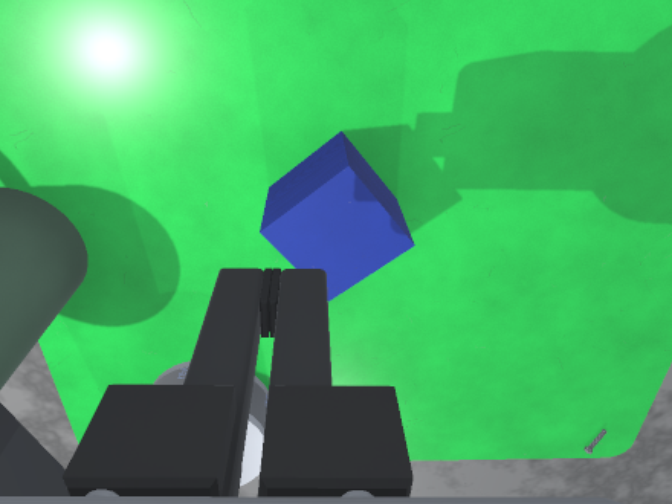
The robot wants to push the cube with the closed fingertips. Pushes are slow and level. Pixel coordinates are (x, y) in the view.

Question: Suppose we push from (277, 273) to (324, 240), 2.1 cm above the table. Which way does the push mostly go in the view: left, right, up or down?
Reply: right

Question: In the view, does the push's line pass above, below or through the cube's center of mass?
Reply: Below it

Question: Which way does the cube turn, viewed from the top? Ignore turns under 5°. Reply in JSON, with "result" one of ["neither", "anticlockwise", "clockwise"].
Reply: {"result": "anticlockwise"}
